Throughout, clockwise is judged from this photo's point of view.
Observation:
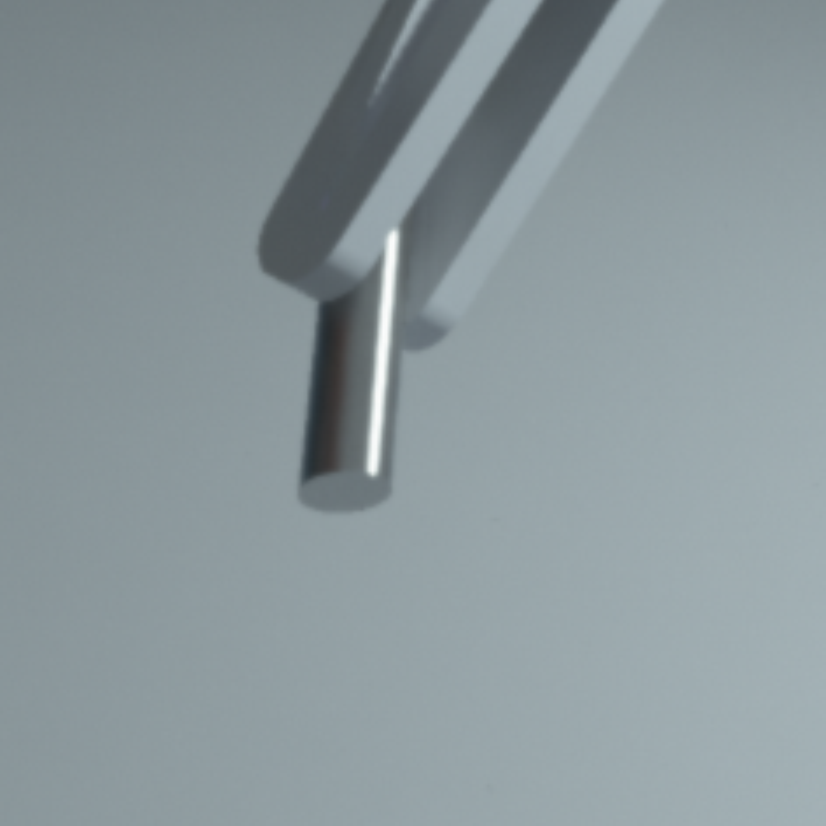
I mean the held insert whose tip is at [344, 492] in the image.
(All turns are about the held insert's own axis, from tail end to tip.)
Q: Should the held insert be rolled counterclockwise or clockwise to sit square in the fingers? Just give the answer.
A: Clockwise
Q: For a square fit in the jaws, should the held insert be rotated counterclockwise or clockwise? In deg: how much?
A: Clockwise, 18 degrees
